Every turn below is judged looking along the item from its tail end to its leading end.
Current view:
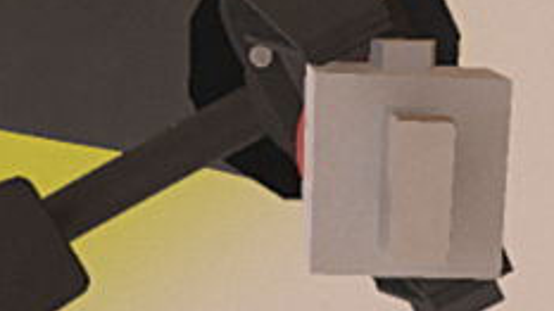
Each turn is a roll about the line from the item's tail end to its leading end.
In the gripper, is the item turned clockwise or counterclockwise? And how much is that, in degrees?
counterclockwise, 30°
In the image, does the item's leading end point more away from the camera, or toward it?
toward
